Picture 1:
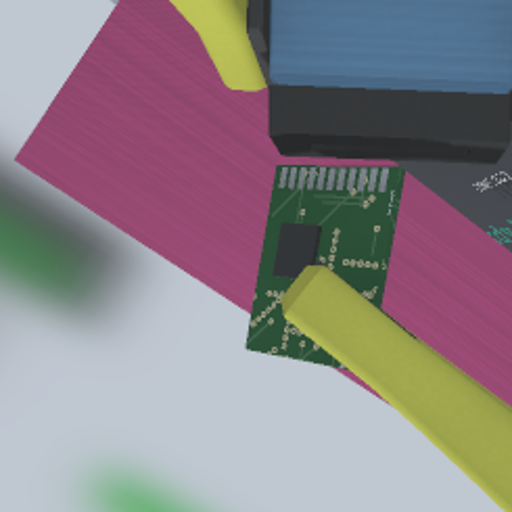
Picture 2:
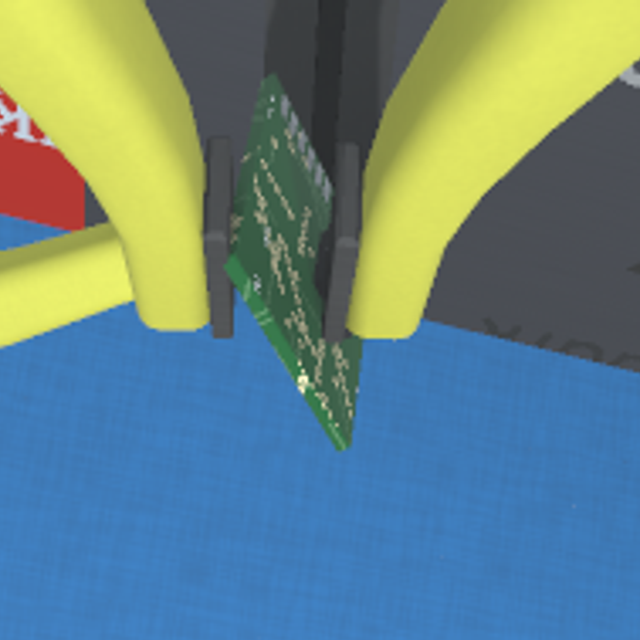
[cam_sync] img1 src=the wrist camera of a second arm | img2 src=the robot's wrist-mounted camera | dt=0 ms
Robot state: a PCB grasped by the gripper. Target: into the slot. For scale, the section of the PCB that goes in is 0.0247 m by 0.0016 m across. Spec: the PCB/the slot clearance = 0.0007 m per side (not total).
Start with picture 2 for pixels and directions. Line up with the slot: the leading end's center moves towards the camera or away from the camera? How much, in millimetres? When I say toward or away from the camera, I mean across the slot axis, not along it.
8.2 mm towards
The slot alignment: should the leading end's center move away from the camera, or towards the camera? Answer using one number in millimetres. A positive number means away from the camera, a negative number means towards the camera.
-8.2
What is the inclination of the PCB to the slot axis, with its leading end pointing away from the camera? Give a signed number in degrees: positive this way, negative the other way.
-8.3
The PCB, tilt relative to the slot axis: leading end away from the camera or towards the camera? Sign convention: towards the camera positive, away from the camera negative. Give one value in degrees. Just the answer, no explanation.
8.3
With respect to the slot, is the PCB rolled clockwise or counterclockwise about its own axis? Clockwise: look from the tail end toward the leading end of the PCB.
Counterclockwise
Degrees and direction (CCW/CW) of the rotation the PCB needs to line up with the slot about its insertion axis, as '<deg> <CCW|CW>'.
30.7 CW
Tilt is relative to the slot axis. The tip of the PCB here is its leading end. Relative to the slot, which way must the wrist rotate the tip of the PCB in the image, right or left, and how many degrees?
Left, 2.9 degrees
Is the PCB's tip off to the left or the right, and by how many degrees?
The right, 2.9°
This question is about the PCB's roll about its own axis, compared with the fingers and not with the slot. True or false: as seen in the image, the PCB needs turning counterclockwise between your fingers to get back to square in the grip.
False
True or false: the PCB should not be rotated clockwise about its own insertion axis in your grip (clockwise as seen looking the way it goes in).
False
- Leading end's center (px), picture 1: (337, 167)
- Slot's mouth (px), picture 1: (389, 149)
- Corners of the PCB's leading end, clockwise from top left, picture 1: (276, 164), (401, 166), (406, 169), (282, 167)
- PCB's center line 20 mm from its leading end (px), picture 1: (316, 288)
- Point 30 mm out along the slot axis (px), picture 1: (382, 334)
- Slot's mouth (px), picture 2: (327, 88)
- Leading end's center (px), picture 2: (321, 179)
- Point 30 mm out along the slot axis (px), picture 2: (317, 207)
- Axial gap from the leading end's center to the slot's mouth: 3.1 mm
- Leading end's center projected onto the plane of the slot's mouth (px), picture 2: (322, 168)
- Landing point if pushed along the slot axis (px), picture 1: (338, 147)
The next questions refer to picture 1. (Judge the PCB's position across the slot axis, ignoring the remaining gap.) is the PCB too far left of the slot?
yes
